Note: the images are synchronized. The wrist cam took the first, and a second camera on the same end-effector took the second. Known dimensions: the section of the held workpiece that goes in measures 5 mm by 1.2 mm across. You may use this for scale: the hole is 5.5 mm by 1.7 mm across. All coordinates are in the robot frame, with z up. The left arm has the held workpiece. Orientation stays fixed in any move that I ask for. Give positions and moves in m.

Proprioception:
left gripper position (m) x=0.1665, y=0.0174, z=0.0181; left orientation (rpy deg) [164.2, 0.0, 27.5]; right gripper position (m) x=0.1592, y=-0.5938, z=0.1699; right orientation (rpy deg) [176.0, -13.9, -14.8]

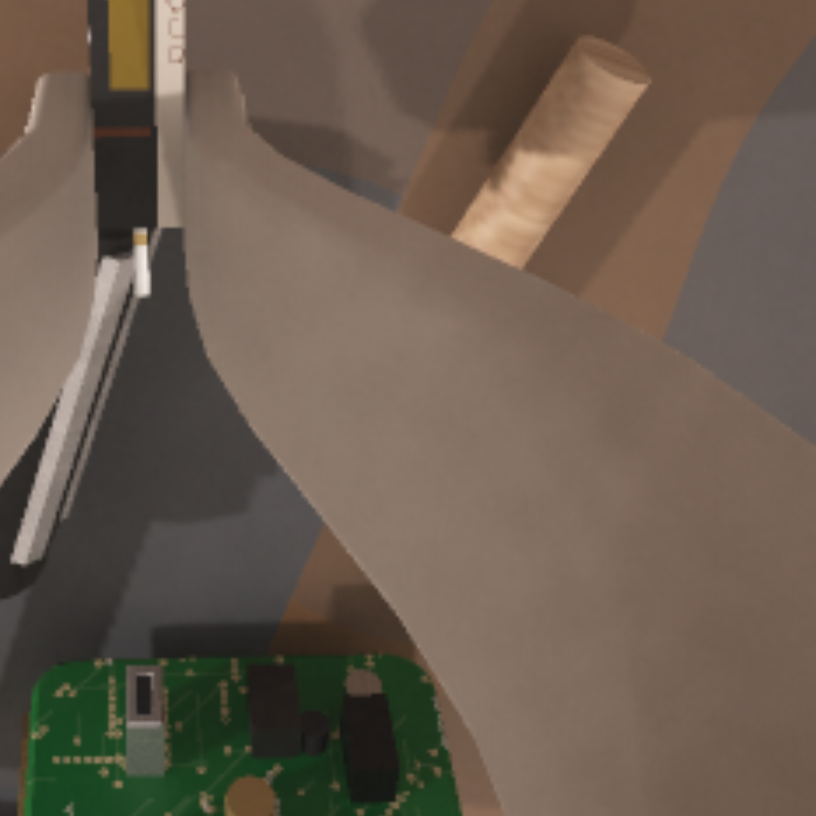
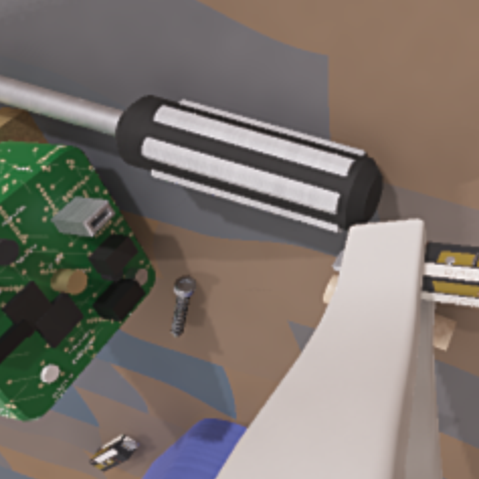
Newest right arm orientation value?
[176.0, -13.9, -14.8]
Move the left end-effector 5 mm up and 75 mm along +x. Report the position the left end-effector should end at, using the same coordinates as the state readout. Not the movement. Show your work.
Now at x=0.1665, y=0.0174, z=0.0181
Move by x=0.0750, y=0.0000, z=0.0050
x: 0.1665 + 0.0750 = 0.2415
y: 0.0174 + 0.0000 = 0.0174
z: 0.0181 + 0.0050 = 0.0231
So: x=0.2415, y=0.0174, z=0.0231
